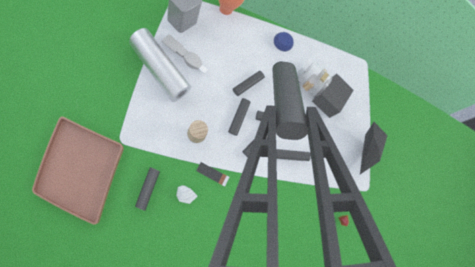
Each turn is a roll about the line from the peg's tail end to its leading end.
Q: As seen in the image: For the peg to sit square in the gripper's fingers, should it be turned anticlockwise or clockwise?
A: anticlockwise

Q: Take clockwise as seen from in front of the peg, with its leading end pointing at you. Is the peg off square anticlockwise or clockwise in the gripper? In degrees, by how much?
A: anticlockwise, 7 degrees

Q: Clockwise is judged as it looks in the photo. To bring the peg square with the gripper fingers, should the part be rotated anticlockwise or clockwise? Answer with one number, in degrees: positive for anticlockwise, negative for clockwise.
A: 7
